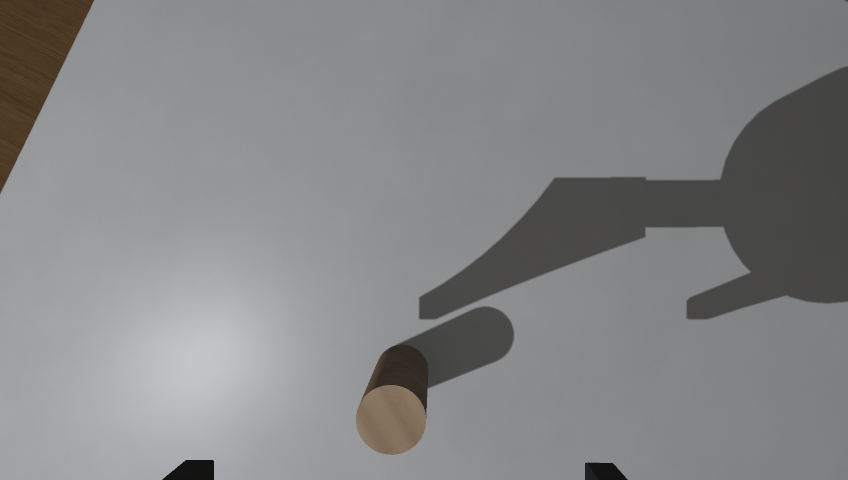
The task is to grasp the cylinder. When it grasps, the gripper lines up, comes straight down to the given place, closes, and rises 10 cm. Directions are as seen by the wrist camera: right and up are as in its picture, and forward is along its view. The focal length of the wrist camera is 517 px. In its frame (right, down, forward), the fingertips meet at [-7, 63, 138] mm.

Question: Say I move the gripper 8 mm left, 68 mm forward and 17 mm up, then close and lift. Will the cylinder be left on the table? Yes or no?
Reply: Yes

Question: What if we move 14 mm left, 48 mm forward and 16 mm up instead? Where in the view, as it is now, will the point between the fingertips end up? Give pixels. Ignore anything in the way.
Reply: [366, 369]

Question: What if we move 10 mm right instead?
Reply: [437, 474]

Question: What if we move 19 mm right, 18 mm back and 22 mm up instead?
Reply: [478, 416]

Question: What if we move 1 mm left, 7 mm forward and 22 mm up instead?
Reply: [394, 383]

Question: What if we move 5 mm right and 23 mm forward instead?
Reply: [418, 441]

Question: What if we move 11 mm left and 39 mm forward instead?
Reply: [371, 422]
